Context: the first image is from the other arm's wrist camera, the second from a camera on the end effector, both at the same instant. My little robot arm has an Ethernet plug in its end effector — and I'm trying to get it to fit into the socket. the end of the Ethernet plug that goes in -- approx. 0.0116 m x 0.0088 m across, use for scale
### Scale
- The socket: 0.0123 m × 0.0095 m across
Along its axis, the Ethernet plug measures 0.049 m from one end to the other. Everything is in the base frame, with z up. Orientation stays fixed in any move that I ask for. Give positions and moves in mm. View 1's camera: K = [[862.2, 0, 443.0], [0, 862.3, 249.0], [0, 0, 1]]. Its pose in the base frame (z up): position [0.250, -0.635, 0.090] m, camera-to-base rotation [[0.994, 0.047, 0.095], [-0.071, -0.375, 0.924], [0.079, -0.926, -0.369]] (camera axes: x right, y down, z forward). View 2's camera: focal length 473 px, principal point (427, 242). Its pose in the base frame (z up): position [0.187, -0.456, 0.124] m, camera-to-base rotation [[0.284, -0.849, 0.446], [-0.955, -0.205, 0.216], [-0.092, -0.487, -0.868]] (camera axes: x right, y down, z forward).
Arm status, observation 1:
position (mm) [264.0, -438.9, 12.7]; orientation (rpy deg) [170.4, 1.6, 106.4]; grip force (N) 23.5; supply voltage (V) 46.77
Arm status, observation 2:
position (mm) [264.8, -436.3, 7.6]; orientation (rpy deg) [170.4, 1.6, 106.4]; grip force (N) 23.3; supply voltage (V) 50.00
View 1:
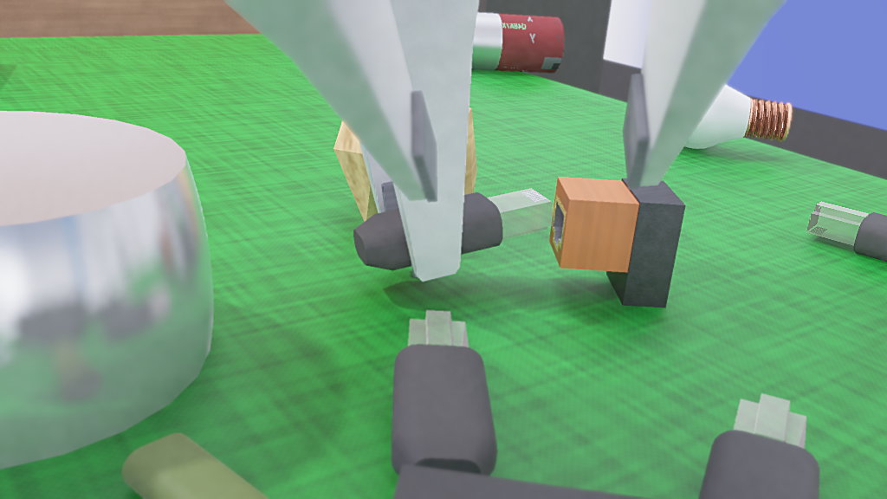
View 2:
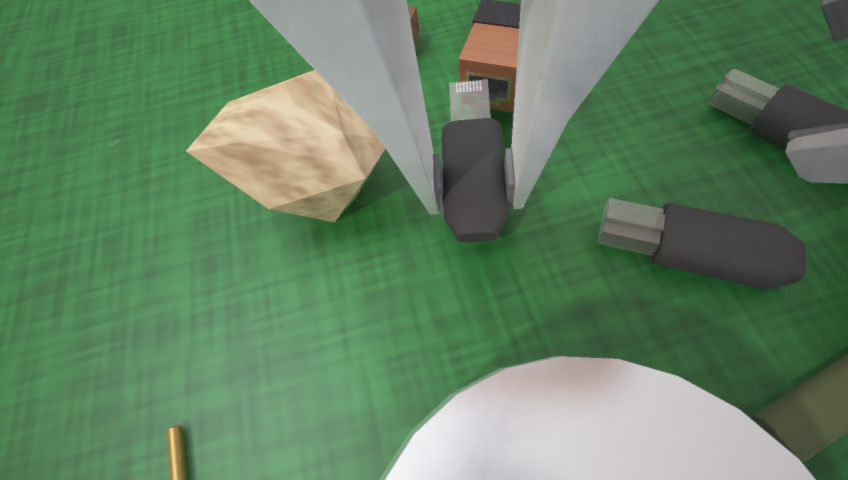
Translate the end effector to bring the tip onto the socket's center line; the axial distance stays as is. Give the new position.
[264.6, -441.5, 5.6]

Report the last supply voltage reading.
50.00 V
